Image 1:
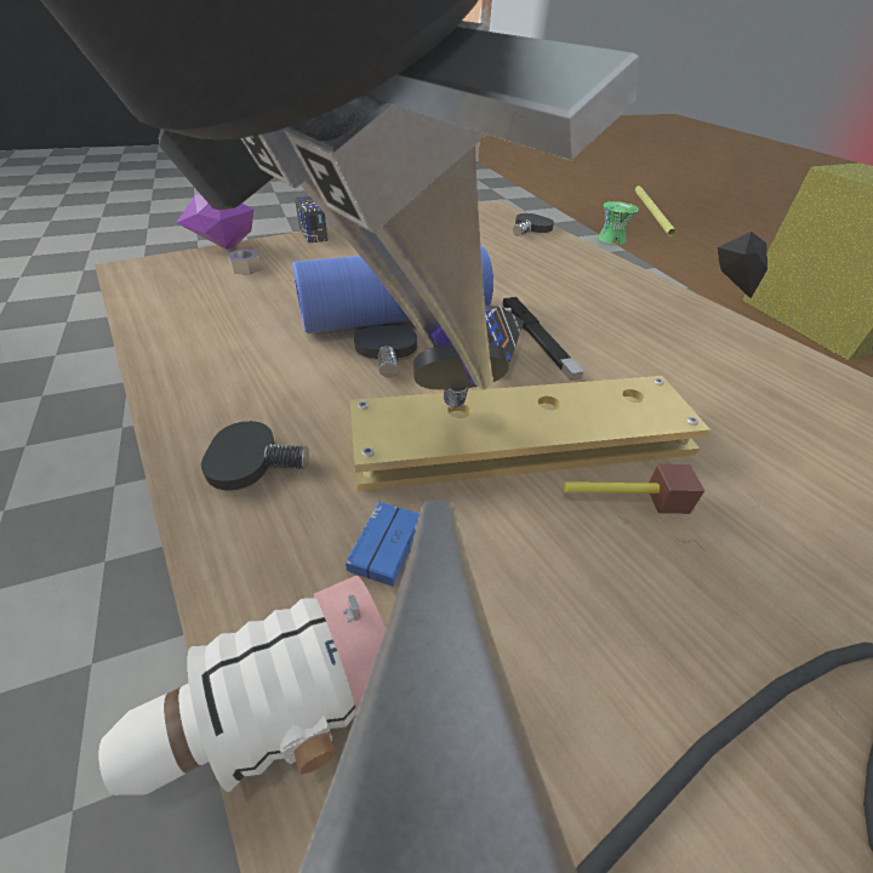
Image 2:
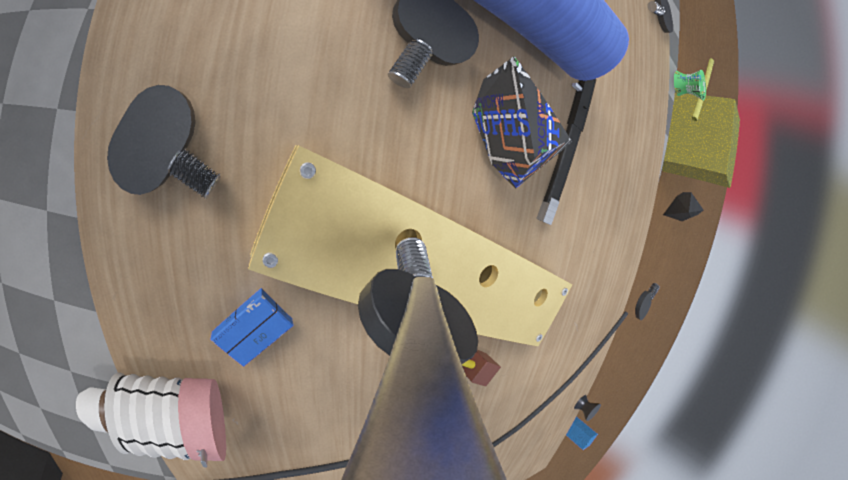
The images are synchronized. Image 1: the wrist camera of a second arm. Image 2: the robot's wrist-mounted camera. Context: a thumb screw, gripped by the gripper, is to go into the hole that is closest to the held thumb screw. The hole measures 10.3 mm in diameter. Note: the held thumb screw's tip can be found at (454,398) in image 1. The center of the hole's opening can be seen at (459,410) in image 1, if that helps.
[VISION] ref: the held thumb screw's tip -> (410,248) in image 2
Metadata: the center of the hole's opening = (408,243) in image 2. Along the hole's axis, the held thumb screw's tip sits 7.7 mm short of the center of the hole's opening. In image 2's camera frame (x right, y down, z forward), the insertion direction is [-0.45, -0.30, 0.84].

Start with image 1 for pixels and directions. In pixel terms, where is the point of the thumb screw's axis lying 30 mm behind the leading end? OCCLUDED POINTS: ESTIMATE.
(461,364)
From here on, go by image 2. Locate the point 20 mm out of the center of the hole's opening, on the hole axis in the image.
(436,263)
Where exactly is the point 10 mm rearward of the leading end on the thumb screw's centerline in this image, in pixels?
(414,271)
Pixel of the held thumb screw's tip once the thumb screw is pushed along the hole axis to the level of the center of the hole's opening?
(401,241)
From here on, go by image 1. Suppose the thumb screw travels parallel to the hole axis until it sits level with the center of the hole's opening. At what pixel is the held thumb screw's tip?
(453,411)
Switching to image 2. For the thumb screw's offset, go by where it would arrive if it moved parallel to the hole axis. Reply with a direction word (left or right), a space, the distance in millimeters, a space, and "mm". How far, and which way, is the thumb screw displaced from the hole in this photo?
left 2.7 mm
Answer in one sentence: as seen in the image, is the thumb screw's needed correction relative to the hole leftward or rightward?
Its needed correction is rightward.
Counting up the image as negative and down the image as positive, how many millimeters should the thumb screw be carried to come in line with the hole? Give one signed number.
+1.0 mm
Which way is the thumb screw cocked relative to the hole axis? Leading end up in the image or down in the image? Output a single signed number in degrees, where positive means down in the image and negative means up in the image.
-20.9
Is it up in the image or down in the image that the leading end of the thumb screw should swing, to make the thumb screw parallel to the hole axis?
Down
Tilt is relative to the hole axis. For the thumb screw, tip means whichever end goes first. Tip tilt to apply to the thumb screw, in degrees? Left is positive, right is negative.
+16.4°
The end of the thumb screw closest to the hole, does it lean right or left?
It leans right.
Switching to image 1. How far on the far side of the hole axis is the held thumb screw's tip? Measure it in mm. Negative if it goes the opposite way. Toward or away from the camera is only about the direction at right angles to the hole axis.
-1.2
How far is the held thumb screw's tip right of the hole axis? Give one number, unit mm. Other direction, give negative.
-2.6
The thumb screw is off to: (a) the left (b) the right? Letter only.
a
